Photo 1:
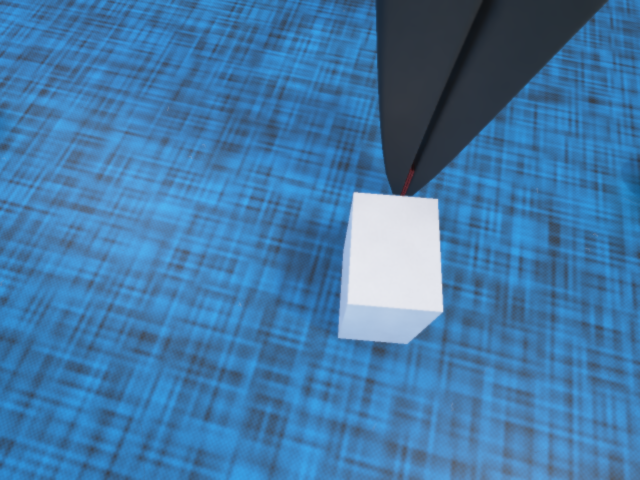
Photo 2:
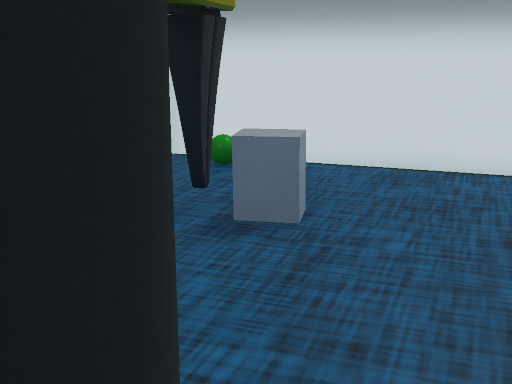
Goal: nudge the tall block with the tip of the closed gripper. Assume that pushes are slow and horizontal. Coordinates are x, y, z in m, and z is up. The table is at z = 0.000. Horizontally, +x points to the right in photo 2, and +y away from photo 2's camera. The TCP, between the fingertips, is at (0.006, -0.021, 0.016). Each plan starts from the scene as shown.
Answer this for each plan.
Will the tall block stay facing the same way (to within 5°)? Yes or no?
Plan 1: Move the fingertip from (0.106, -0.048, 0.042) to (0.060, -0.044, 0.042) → Yes
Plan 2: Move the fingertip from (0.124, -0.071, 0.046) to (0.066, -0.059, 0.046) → No
